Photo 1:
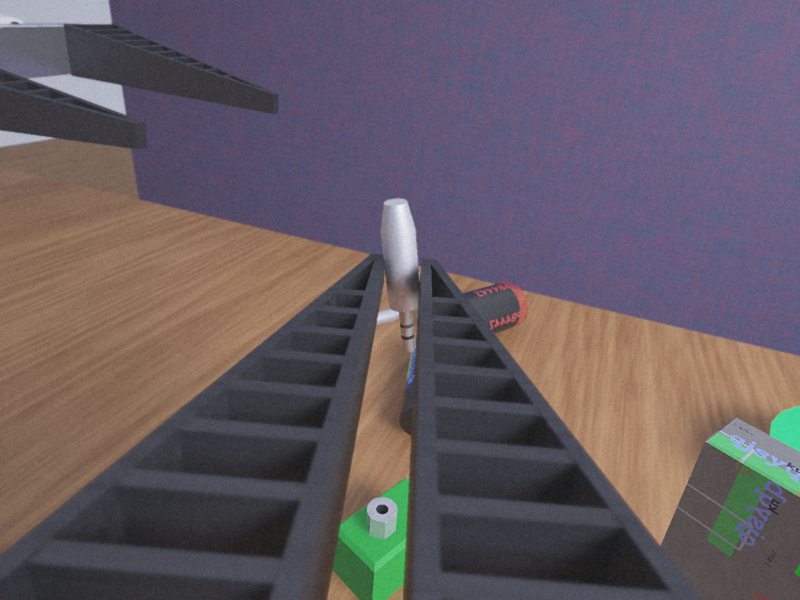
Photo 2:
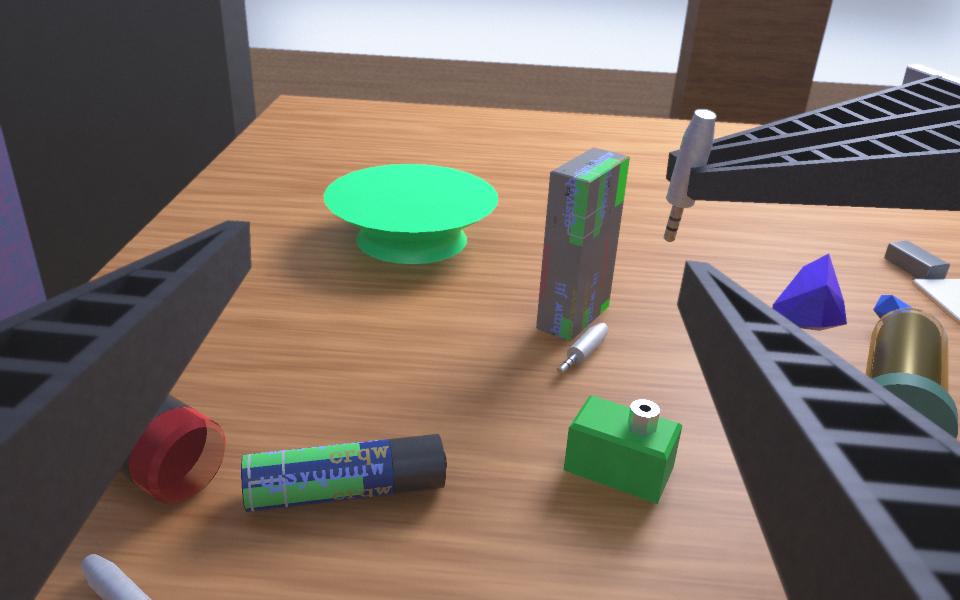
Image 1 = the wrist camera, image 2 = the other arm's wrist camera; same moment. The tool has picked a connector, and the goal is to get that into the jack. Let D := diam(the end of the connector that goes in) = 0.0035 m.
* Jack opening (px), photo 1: (382, 509)
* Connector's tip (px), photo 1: (408, 349)
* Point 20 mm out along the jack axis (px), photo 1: (385, 462)
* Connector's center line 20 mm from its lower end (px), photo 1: (402, 283)
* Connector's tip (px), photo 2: (668, 239)
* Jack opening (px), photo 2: (645, 408)
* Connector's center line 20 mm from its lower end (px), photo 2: (685, 182)
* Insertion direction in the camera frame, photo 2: [-0.04, 0.86, 0.50]
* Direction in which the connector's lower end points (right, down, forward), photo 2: [-0.10, 0.78, 0.62]
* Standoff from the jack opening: 61.3 mm
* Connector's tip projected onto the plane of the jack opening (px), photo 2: (640, 401)
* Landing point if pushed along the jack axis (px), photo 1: (393, 510)
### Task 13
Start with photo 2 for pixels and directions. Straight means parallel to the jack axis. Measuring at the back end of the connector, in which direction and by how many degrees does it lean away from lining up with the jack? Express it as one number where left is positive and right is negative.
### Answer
-5°
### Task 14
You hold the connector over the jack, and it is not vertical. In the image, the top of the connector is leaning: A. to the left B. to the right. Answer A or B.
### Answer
B
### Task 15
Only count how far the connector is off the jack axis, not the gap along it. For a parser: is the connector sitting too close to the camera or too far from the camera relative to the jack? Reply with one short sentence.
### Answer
It is too far from the camera.
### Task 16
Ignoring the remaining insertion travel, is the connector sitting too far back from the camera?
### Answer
Yes.
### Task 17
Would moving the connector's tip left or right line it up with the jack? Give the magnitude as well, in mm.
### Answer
Right, 2.0 mm
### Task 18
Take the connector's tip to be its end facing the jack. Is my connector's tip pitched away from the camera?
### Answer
Yes.
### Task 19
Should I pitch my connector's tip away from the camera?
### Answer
No.
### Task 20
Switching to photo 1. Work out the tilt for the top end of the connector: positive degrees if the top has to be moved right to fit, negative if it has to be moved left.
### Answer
+9°
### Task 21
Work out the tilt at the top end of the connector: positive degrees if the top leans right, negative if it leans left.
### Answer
-9°
